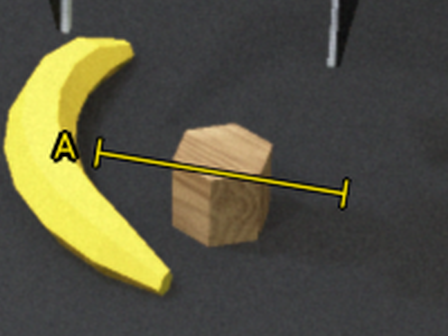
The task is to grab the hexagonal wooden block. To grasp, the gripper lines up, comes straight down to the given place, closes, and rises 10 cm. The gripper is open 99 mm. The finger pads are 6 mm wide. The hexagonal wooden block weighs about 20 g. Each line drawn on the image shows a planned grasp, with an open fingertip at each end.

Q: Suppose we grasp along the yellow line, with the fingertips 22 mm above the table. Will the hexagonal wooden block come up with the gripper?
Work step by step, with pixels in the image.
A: Open fingertips: (98, 152) and (344, 193)
Way in: clear.
The fingers overlap it by 10 mm from their tips.
Width at the pads: 33 mm
Once gripped, the pads press on it head-on.
Weight: about 20 g
Center of mass: (221, 184), 1 mm horizontally from the middle of where it's gripped
The pads can hold that.
Answer: Yes
